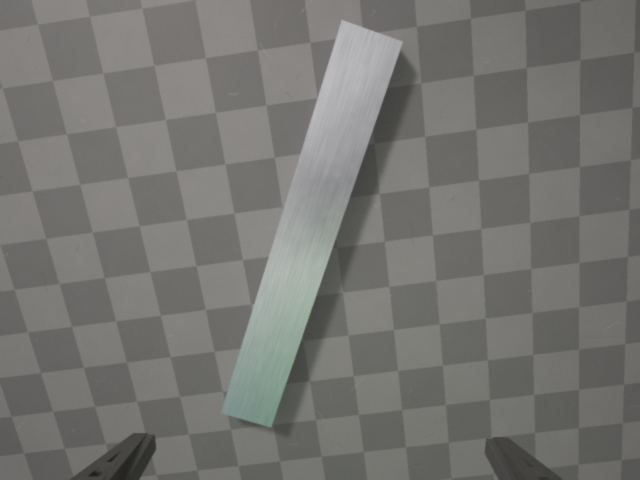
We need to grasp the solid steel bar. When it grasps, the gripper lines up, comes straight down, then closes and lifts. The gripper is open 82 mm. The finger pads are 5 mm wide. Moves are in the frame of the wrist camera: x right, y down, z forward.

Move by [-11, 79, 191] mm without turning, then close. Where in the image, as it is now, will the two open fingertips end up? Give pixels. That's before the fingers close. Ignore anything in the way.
[248, 417] and [361, 419]

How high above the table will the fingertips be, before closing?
5 mm

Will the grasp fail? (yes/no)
yes

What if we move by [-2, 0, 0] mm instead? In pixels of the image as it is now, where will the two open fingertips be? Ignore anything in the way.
[146, 440] and [474, 444]

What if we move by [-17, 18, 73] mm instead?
[186, 396] and [375, 399]

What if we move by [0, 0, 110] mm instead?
[241, 335] and [398, 337]
